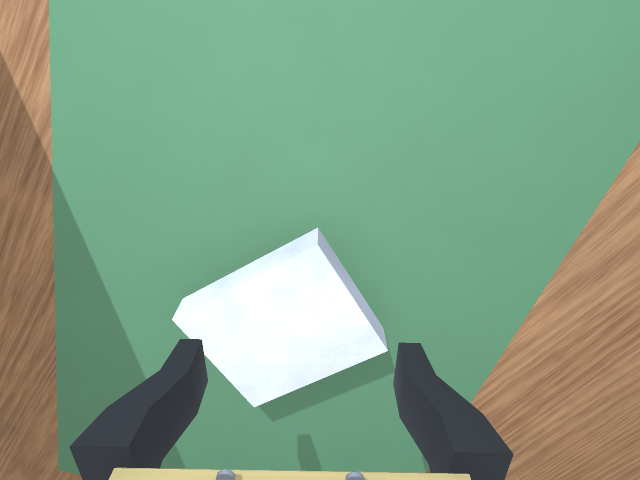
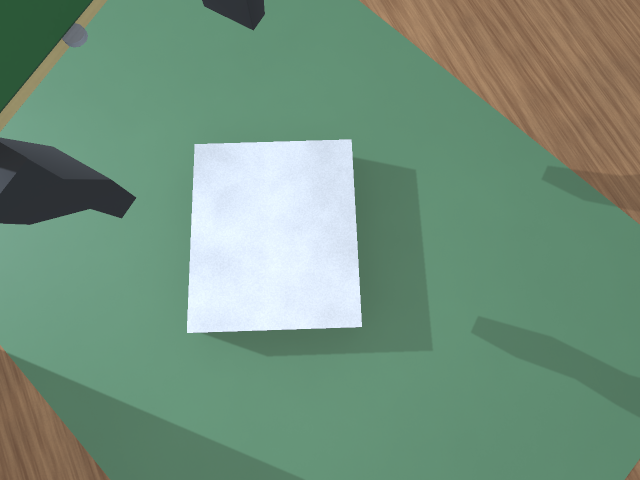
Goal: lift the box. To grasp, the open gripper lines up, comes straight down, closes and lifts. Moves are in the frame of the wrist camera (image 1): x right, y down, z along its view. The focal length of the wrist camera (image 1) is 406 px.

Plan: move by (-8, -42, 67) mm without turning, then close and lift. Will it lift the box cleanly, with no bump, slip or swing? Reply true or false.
false
